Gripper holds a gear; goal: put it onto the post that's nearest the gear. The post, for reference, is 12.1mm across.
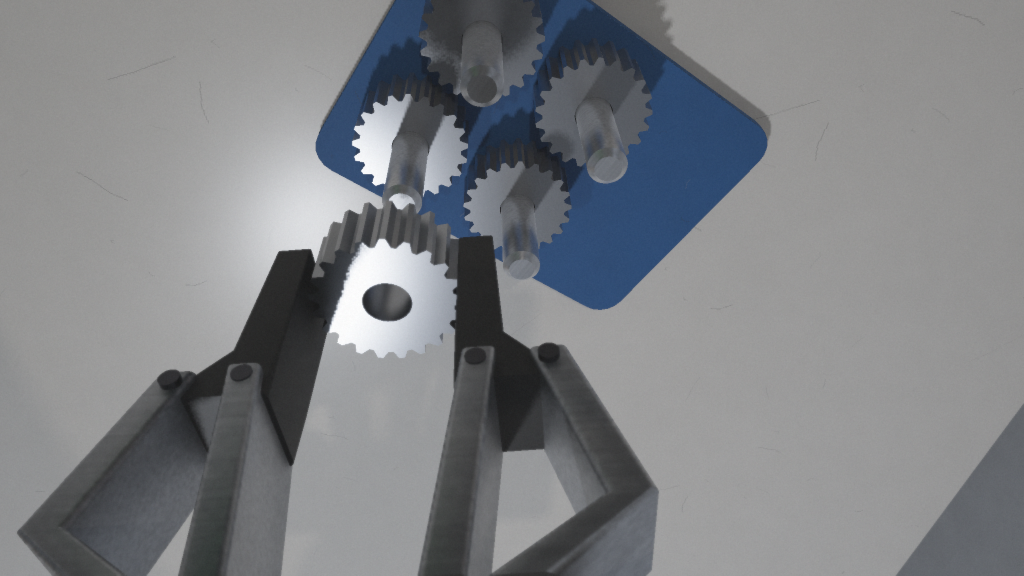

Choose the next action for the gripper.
It's lined up and straight, so guide it straight on.
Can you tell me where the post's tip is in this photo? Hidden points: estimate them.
(401, 205)
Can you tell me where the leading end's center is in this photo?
(393, 261)
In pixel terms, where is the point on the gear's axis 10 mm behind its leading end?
(389, 284)
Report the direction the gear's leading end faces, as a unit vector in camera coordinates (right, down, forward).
[-0.03, -0.62, 0.78]
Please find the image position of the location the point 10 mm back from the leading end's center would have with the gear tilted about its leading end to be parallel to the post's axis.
(389, 284)
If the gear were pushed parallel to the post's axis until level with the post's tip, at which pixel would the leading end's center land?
(402, 205)
